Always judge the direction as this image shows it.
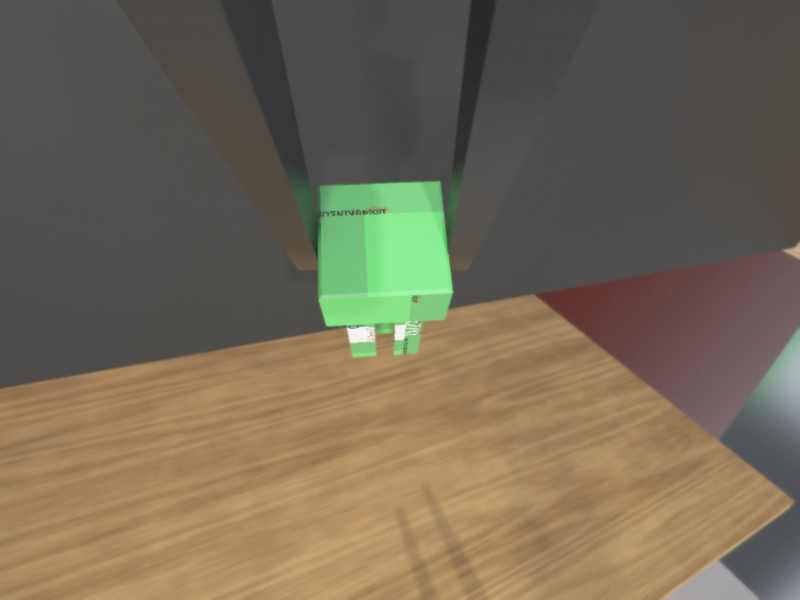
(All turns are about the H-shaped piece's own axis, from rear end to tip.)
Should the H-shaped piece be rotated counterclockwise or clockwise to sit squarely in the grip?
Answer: clockwise
